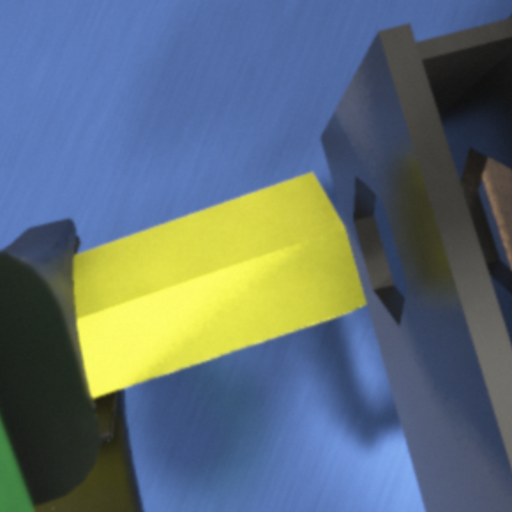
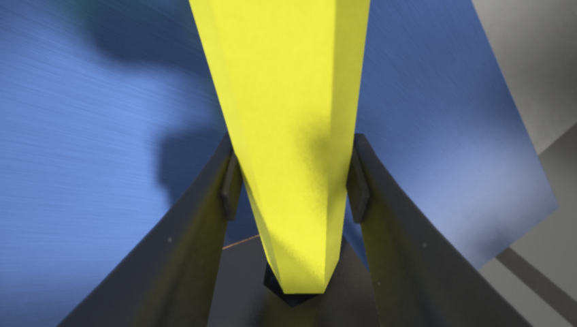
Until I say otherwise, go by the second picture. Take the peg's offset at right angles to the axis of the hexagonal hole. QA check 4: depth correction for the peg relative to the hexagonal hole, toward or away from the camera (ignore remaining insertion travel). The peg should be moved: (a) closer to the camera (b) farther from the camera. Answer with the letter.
a
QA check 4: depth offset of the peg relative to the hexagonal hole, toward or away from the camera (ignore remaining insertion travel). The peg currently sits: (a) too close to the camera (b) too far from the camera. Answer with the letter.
b
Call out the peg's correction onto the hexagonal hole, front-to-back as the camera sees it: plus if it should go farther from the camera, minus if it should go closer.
-0.9 mm
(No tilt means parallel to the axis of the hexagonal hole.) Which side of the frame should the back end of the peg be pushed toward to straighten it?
Right
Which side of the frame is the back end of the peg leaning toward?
Left
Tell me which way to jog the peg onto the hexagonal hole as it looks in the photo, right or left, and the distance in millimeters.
Left, 3.1 millimeters
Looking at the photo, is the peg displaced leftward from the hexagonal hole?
No
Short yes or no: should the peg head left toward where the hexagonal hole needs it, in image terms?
Yes
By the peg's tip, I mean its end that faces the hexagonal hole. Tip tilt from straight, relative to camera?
3° away from the camera.
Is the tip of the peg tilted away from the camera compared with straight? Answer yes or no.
yes
